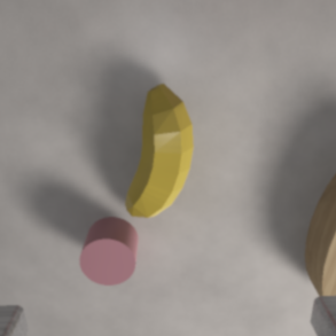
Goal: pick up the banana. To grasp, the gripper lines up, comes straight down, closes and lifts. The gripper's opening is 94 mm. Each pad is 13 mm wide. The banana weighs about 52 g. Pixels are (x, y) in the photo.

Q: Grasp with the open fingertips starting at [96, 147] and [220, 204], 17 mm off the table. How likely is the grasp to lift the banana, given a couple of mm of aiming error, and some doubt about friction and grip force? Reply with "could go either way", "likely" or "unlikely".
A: could go either way
